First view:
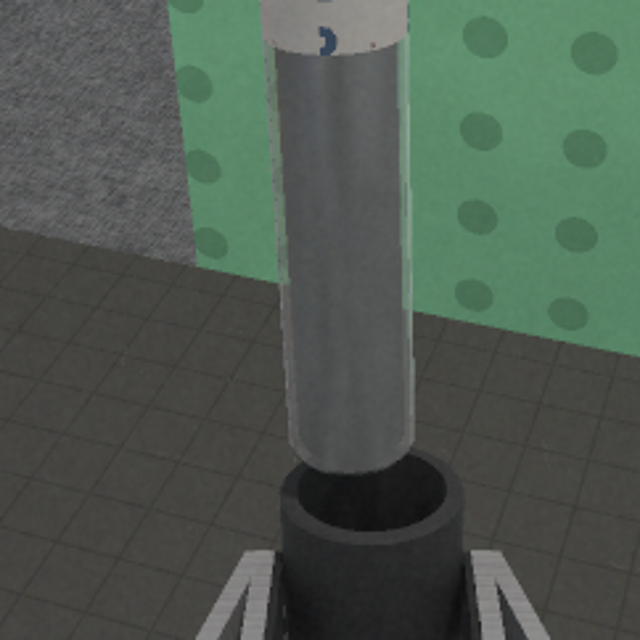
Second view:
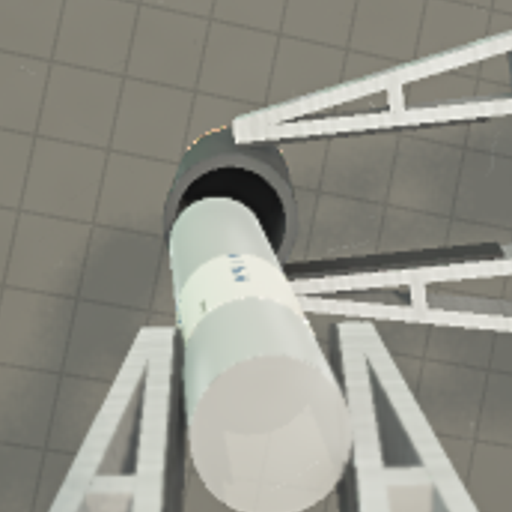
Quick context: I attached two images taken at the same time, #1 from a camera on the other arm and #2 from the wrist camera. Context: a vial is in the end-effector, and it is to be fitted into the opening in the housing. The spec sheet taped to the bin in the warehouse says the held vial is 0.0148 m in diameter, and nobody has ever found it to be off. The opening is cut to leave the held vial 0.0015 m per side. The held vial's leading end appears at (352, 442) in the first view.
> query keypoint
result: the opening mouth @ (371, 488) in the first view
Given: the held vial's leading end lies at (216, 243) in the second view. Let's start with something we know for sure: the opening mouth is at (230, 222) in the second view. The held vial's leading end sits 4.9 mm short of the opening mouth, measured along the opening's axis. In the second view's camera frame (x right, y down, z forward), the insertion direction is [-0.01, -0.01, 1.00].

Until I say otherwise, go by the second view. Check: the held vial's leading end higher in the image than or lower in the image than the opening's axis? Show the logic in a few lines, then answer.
Tip at (216, 243), opening at (230, 222)
Gap along the axis ≈ 4.9 mm
Pushed straight in, it lands at (217, 238)
Its miss has a component of 15.7 px down in the image
Scale that way ≈ 6.26 px/mm
Offset = 15.7 / 6.26 = 2.5 mm
=> lower
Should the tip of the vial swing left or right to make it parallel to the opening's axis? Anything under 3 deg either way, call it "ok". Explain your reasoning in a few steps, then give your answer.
Tip at (216, 243)
50 mm back along its center line: (236, 312)
If it were straight, that would be at (208, 310)
The difference has a component of 28.0 px right
At about 8.03 px/mm, that's 28.0 / 8.03 = 3.5 mm
Its rear end leans asin(3.5 / 50) = 4° that way, so its tip points left
=> right
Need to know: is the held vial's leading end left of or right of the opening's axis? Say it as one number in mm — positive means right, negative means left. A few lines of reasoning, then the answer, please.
Tip at (216, 243), opening at (230, 222)
Gap along the axis ≈ 4.9 mm
Pushed straight in, it lands at (217, 238)
Its miss has a component of 13.2 px left
Scale that way ≈ 6.23 px/mm
Offset = 13.2 / 6.23 = 2.1 mm
=> -2.1
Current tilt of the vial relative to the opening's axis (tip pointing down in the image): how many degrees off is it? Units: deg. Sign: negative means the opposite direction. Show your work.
Tip at (216, 243)
50 mm back along its center line: (236, 312)
If it were straight, that would be at (208, 310)
The difference has a component of 2.4 px down in the image
At about 8.07 px/mm, that's 2.4 / 8.07 = 0.3 mm
Its rear end leans asin(0.3 / 50) = 0° that way
=> 0
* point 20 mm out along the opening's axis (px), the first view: (369, 337)
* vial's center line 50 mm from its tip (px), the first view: (335, 37)
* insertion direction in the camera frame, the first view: [0.01, 0.92, 0.40]
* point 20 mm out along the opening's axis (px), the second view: (228, 243)
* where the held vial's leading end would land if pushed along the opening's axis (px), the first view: (353, 477)
